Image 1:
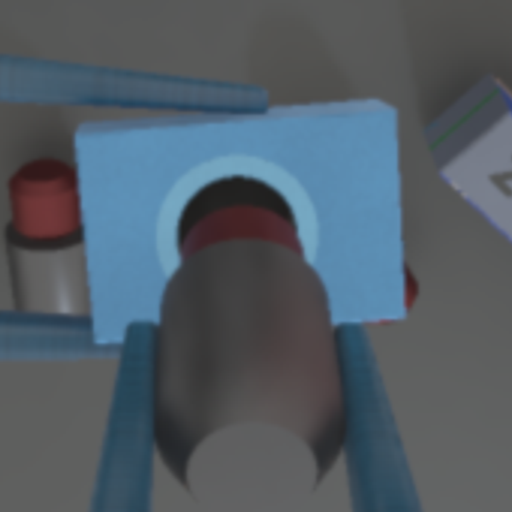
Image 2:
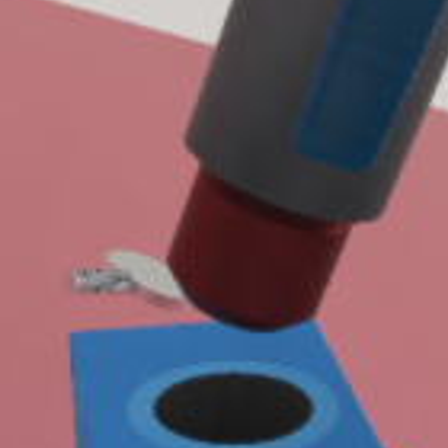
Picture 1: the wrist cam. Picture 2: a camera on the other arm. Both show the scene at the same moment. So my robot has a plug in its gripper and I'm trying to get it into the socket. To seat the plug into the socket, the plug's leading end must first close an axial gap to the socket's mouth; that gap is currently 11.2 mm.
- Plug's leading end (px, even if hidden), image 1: (242, 252)
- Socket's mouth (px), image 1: (237, 236)
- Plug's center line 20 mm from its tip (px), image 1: (246, 341)
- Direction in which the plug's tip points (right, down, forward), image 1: [0.00, -0.55, 0.84]
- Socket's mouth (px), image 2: (233, 407)
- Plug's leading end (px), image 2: (233, 304)
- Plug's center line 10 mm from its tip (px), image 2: (269, 211)
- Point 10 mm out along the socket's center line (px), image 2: (233, 315)
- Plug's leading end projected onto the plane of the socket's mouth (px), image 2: (233, 407)
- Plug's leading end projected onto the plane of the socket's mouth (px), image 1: (236, 236)
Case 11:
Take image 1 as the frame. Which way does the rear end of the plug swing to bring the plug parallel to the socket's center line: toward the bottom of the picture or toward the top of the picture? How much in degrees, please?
20 degrees up
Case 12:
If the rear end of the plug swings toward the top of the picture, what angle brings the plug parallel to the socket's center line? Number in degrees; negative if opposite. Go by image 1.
20
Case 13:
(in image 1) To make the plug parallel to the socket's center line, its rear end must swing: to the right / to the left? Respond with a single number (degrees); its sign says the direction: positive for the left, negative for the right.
-2
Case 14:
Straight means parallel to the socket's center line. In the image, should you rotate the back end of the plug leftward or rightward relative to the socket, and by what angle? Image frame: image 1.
Rightward, 2°
